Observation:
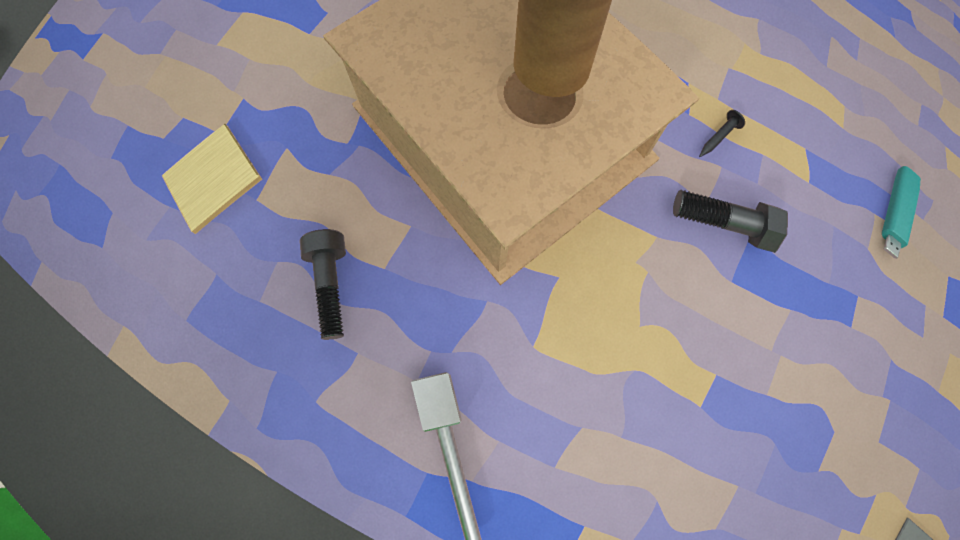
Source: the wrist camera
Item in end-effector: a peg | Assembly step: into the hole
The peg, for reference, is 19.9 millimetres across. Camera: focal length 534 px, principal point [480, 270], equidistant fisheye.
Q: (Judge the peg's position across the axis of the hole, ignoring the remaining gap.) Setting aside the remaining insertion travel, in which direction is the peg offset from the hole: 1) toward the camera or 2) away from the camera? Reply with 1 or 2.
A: 1

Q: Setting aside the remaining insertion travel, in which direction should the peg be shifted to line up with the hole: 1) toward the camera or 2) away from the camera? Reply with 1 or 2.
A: 2

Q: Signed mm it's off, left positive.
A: -1.9 mm

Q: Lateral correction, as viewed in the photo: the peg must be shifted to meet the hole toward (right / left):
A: Left

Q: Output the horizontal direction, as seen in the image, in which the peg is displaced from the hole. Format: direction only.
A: right
